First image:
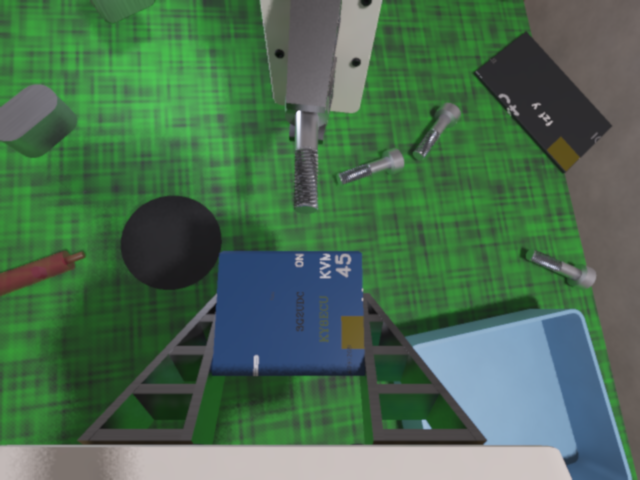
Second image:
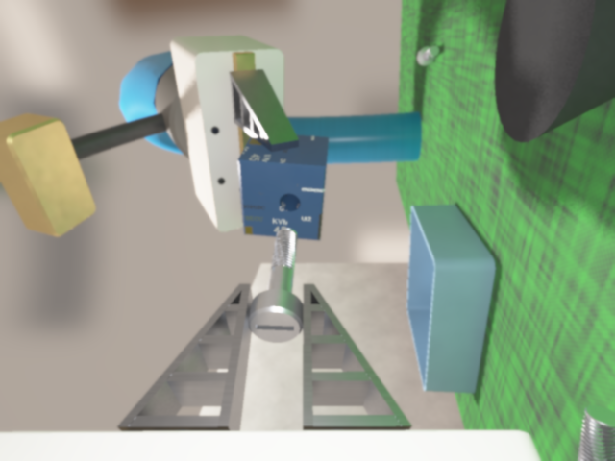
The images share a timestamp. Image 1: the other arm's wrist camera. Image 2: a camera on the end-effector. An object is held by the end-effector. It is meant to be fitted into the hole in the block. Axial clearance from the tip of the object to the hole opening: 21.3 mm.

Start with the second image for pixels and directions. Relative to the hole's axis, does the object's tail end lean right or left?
right
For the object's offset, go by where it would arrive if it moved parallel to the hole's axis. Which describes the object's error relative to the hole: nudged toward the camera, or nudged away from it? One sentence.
It's nudged away from the camera.
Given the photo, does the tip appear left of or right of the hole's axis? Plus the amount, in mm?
right, 2.1 mm
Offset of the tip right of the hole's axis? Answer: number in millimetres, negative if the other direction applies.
2.1
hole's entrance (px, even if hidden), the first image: (292, 262)
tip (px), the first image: (305, 210)
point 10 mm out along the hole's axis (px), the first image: (293, 236)
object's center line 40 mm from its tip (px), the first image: (306, 121)
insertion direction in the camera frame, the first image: [0.00, 0.98, -0.21]
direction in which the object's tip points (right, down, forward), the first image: [0.00, 0.97, -0.26]
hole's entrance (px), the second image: (289, 202)
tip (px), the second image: (287, 236)
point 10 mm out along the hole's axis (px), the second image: (287, 213)
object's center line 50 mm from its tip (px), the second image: (275, 324)
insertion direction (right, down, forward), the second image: [0.08, -0.59, 0.80]
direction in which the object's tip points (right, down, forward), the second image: [0.03, -0.60, 0.80]
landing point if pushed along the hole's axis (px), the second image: (292, 210)
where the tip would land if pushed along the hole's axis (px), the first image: (305, 263)
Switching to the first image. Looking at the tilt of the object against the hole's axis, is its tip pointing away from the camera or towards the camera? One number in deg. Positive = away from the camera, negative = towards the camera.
-3
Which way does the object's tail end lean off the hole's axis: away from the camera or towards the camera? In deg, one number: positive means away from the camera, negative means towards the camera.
3
